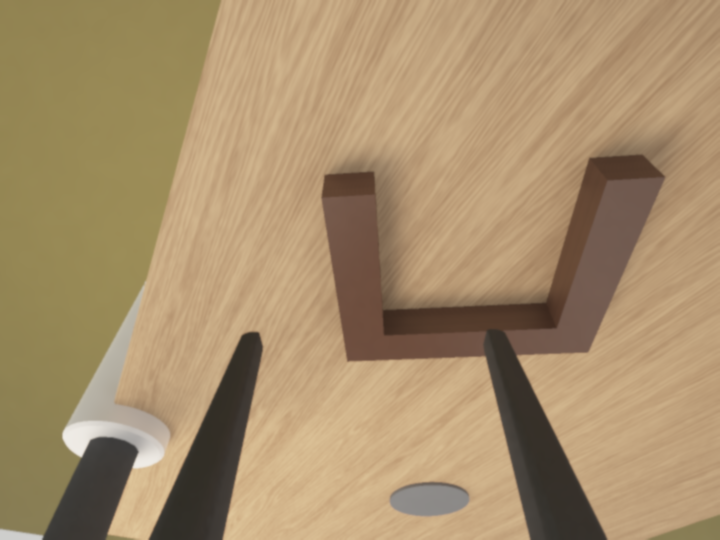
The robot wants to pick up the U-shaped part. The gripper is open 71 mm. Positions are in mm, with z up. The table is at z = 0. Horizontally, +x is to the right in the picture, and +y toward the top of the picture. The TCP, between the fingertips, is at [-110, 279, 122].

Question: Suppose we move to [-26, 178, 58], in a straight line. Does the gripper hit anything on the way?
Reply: No.

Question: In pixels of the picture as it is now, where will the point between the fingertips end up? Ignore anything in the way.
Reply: [512, 364]

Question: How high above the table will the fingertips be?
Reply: 58 mm

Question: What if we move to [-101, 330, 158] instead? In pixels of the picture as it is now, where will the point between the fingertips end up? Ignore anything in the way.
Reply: [430, 313]

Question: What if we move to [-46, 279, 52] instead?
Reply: [518, 213]

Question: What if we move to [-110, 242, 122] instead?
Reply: [370, 402]

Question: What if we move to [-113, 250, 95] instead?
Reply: [364, 332]

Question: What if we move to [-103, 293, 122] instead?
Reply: [397, 309]

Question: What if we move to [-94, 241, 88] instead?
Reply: [407, 333]

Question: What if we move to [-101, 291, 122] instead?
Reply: [402, 313]
